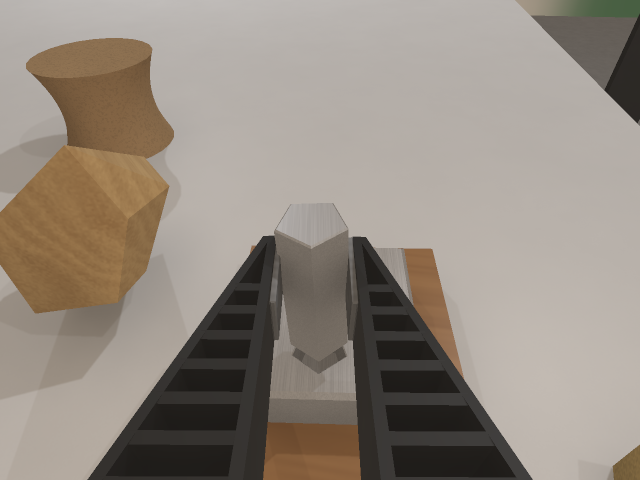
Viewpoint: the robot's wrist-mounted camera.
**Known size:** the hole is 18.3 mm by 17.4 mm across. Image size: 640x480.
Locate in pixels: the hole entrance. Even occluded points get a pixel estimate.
(319,347)

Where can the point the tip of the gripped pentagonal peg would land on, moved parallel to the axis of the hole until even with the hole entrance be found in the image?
(319,354)

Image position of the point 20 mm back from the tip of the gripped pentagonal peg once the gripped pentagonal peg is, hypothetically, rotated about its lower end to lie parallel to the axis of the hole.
(318,296)

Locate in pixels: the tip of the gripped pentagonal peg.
(318,336)

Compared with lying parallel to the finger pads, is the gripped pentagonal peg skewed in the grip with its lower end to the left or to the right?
right

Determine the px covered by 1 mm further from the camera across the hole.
2.5

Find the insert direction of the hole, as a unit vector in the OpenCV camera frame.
[0.01, 0.74, 0.67]

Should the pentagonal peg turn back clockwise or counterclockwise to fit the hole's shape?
clockwise

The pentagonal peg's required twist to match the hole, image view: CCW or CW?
CW

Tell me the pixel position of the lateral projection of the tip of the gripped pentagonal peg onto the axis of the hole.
(319,329)

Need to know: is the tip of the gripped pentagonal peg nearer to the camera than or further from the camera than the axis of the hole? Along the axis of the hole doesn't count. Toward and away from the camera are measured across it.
nearer

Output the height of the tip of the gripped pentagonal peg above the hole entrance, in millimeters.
10.8

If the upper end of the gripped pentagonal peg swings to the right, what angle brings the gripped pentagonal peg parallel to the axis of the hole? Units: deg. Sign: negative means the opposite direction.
2
